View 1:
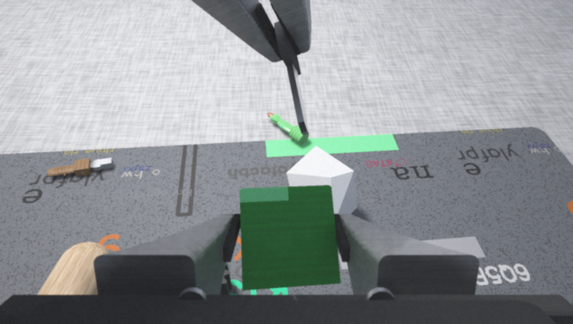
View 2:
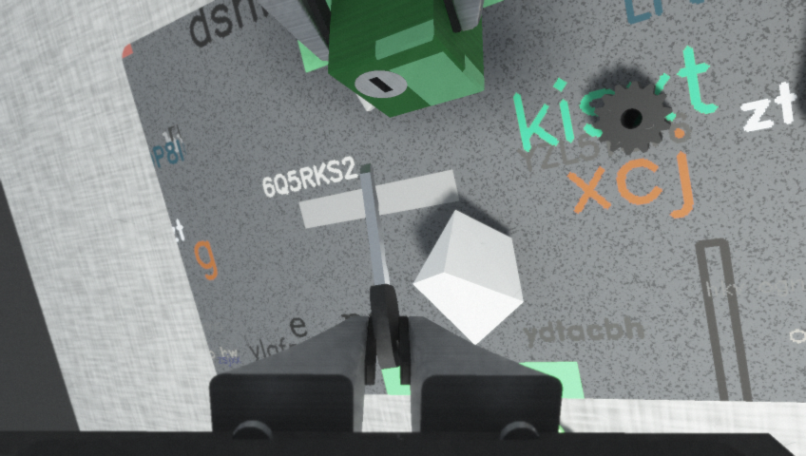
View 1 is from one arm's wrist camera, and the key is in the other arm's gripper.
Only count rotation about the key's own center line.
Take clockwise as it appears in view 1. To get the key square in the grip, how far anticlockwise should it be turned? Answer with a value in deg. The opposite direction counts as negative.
9
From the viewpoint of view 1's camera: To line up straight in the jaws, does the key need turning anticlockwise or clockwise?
Anticlockwise
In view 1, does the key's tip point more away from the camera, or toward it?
Toward
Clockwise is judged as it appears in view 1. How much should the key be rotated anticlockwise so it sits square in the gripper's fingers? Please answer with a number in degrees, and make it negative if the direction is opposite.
9
